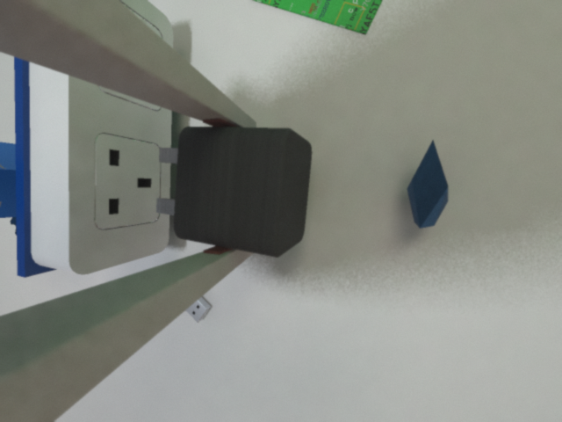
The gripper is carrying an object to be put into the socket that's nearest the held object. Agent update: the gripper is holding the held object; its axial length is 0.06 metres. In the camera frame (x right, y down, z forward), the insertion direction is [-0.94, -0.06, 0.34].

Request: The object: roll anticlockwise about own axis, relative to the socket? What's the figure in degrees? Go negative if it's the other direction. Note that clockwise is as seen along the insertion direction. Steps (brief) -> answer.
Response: Across its tip, its midline runs from (173, 210) to (177, 150)
Matched to the socket, that would run from (173, 210) to (177, 150)
So it's rolled about 0°
Answer: 0
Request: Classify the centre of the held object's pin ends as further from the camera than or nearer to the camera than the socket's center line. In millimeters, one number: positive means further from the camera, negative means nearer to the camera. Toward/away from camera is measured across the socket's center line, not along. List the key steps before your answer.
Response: Tip at (175, 180), socket at (132, 182)
Gap along the axis ≈ 22.2 mm
Pushed straight in, it lands at (139, 179)
Its miss has a component of 7.8 px further from the camera
Scale that way ≈ 1.7 px/mm
Offset = 7.8 / 1.7 = 4.6 mm
Answer: 4.6
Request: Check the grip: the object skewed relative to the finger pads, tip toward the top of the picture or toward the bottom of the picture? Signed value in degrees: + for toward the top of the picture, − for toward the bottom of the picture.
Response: 5
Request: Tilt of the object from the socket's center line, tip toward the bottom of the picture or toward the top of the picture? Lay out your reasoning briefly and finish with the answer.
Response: Tip at (175, 180)
50 mm back along its center line: (273, 191)
If it were straight, that would be at (273, 185)
The difference has a component of 5.5 px toward the bottom of the picture
At about 2.44 px/mm, that's 5.5 / 2.44 = 2.3 mm
Its back end leans asin(2.3 / 50) = 3° that way, so its tip points toward the top of the picture
Answer: up
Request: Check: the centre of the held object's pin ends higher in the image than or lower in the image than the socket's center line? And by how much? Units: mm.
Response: higher, 1.9 mm
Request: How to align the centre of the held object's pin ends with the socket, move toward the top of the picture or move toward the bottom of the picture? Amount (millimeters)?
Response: down, 1.9 mm
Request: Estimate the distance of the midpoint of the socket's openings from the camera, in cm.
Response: 14.8 cm
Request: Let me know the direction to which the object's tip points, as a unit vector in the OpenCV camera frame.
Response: [-0.93, -0.11, 0.34]
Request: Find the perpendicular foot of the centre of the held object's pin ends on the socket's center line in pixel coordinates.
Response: (168, 184)
